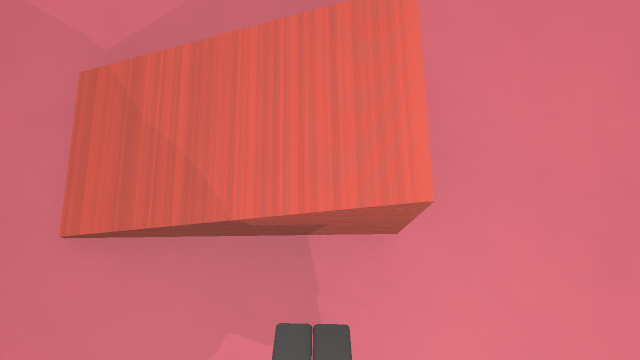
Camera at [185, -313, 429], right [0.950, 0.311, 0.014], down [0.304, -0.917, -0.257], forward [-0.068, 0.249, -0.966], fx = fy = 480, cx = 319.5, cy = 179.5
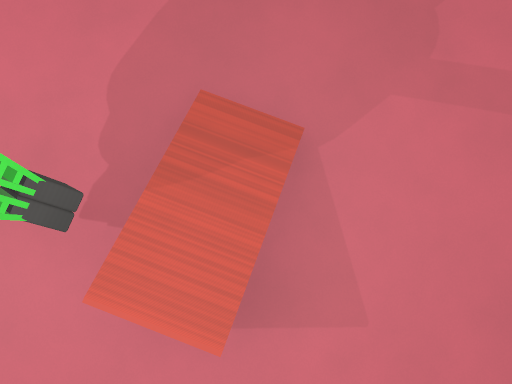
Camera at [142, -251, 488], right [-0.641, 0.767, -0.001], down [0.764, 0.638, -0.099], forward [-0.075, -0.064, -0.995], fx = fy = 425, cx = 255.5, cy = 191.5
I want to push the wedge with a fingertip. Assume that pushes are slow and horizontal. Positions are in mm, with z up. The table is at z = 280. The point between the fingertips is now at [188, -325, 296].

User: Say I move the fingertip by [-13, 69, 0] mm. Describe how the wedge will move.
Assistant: It slides, and turns counterclockwise by about 35° (seen from above).
